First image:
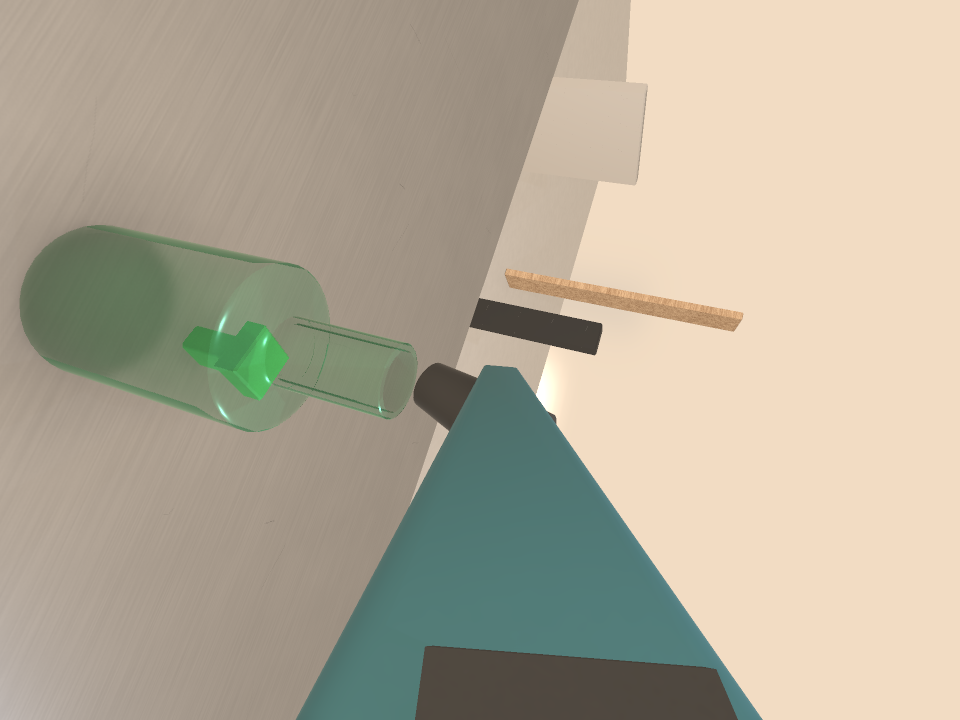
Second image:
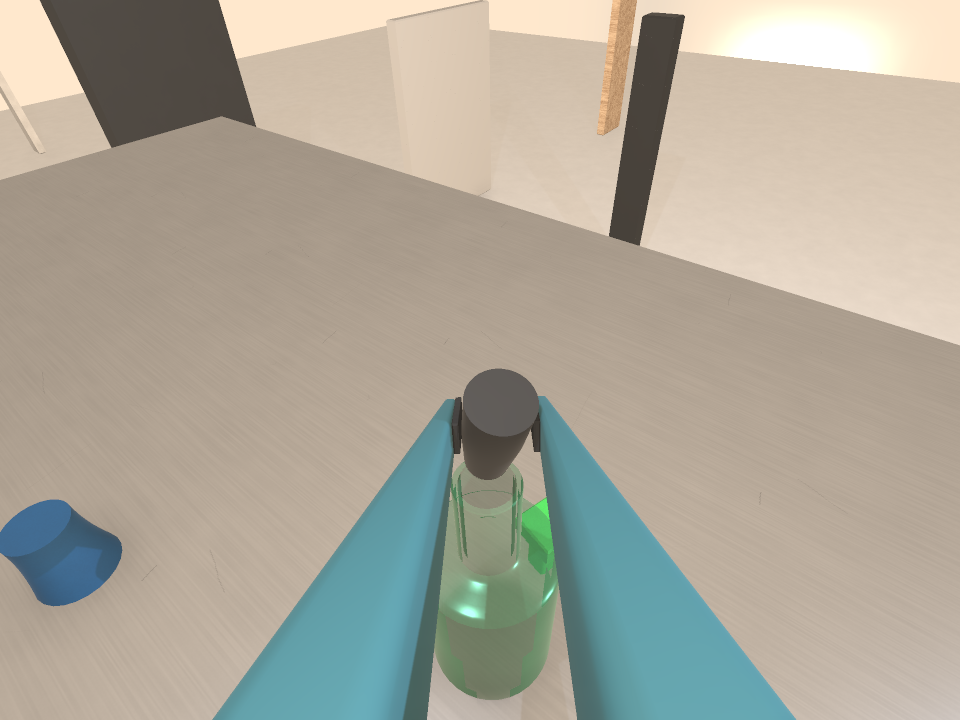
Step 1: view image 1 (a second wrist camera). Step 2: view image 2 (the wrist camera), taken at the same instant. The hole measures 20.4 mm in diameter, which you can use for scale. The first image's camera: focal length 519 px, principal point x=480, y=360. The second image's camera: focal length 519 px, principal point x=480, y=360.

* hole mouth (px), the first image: x=399, y=381
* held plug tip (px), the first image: x=430, y=384
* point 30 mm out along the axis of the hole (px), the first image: x=488, y=405
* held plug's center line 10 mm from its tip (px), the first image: x=454, y=398
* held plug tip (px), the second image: x=486, y=457
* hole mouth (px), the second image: x=487, y=482
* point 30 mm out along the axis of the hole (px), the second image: x=485, y=424
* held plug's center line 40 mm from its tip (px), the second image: x=500, y=402
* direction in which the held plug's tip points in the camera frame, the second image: [-0.08, 0.54, 0.84]
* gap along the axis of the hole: 9.0 mm
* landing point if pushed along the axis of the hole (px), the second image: x=487, y=474
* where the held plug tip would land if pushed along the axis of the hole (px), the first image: x=405, y=378
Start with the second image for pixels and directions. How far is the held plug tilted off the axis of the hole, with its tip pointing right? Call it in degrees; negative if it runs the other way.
-6
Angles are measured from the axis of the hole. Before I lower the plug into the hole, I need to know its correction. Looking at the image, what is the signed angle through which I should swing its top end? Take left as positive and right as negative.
6°
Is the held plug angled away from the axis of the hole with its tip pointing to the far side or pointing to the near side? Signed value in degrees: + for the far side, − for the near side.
+16
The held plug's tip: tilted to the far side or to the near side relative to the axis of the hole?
far side
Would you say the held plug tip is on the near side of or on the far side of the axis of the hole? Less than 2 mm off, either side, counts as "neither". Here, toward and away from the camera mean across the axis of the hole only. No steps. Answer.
far side
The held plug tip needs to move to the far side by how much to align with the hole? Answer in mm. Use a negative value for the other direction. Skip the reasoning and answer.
-3.6
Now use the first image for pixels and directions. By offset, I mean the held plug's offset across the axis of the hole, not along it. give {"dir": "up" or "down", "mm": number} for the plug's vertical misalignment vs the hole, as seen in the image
{"dir": "up", "mm": 1.6}
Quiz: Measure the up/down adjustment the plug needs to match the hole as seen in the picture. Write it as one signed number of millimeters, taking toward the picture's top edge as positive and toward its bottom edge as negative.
-1.6 mm
